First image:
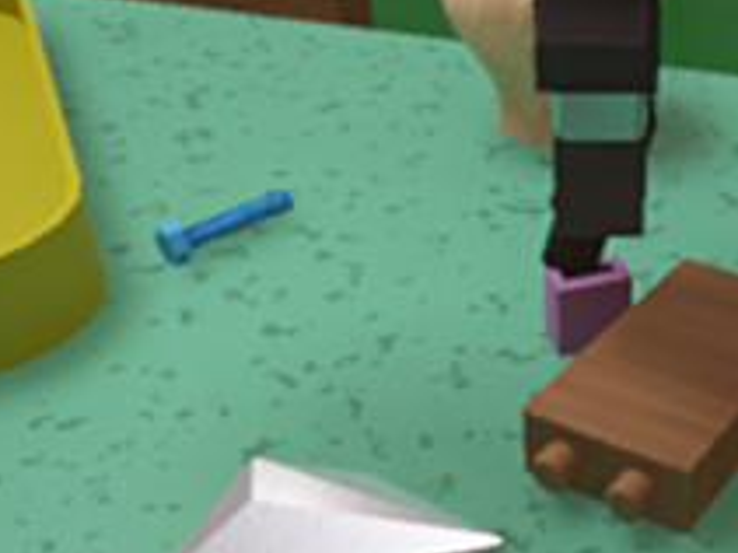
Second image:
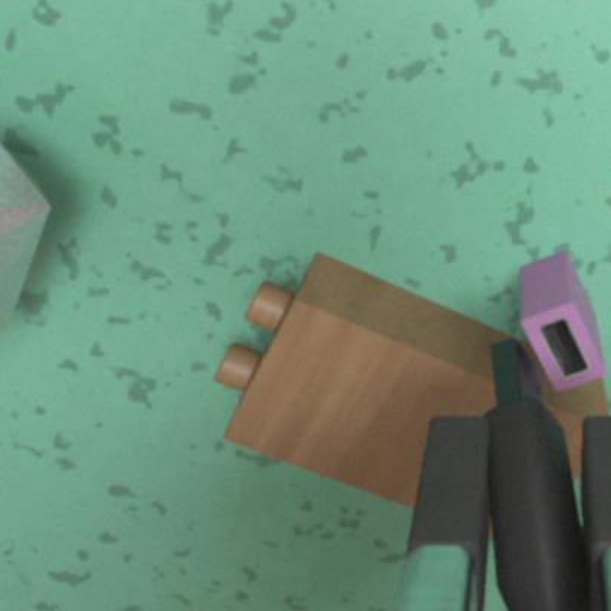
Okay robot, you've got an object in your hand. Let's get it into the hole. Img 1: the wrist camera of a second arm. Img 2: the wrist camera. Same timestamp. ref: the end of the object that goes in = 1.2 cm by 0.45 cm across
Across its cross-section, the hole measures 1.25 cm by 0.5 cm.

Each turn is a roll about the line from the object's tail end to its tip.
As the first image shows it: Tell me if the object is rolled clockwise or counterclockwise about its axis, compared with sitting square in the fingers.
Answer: counterclockwise

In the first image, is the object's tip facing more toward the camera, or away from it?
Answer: away

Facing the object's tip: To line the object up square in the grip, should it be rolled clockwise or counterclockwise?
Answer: counterclockwise

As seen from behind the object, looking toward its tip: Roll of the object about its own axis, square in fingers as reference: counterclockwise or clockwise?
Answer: counterclockwise
